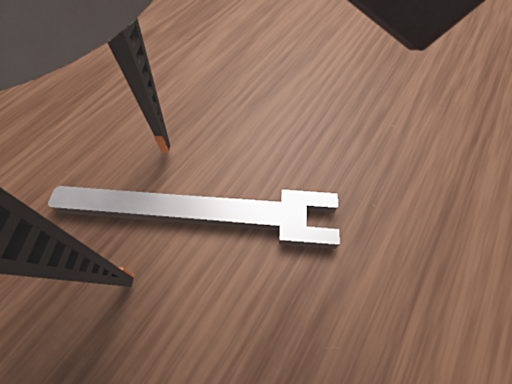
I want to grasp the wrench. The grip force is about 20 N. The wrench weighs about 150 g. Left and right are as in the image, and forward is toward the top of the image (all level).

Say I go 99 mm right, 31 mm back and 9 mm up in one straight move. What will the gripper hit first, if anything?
Nothing
